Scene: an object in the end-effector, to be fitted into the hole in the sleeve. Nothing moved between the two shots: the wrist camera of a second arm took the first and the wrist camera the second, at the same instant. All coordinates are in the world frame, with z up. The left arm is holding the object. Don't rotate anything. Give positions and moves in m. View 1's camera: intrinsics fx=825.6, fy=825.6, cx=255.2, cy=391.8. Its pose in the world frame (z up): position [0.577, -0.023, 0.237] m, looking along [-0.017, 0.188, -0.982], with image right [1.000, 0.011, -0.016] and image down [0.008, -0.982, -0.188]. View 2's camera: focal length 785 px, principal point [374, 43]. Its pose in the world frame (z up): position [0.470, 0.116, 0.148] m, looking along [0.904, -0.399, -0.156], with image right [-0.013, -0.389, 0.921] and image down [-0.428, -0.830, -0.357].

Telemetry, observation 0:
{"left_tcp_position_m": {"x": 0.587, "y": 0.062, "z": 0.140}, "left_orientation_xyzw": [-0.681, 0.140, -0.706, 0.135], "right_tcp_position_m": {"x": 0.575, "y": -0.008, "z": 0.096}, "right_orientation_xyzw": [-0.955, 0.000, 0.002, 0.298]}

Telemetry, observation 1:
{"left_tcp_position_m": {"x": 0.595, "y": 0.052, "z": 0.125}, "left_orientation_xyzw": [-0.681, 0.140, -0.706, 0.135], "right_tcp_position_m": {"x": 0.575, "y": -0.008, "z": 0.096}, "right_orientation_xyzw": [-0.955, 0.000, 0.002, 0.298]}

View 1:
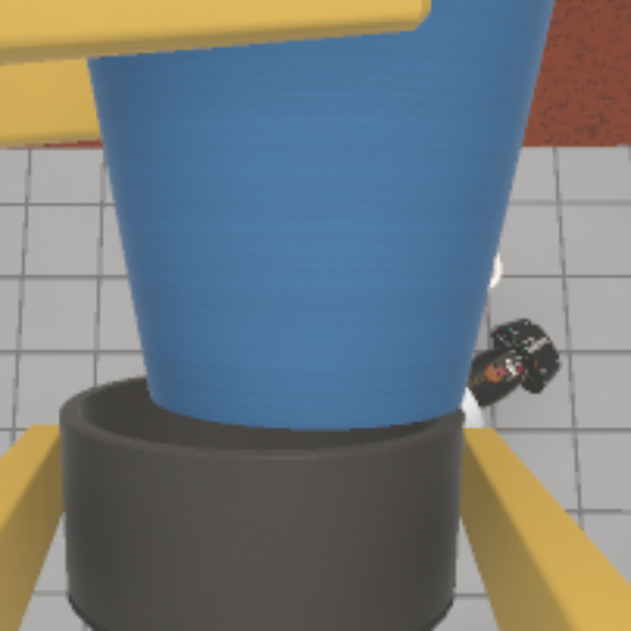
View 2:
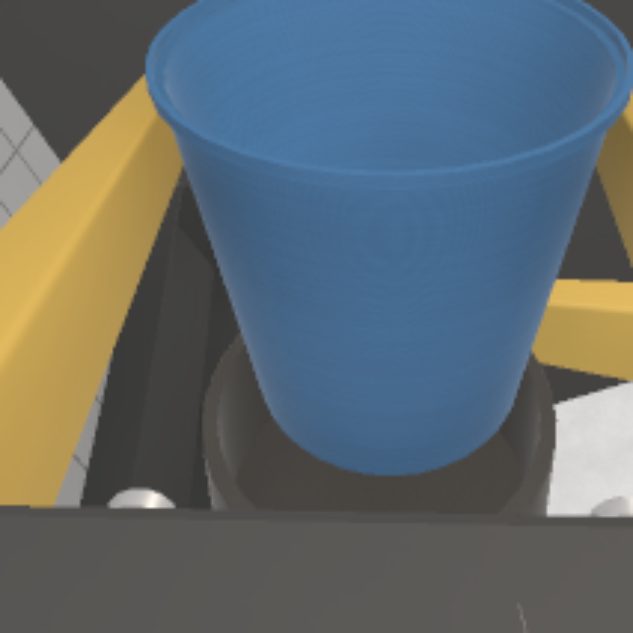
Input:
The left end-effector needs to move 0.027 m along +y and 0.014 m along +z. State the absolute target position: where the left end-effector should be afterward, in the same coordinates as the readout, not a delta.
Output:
{"x": 0.595, "y": 0.079, "z": 0.139}

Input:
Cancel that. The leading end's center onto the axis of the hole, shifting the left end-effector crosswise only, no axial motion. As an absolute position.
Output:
{"x": 0.588, "y": 0.053, "z": 0.123}
